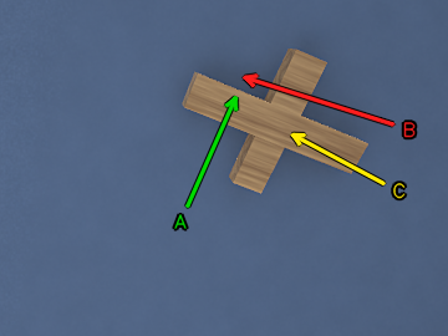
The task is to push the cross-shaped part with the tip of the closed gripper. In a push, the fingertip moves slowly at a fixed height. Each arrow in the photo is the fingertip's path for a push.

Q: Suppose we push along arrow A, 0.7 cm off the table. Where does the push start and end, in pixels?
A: From (187, 206) to (235, 98)

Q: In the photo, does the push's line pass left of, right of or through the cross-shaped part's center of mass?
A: Left of it

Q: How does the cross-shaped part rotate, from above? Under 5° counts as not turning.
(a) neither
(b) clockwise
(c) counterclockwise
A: b
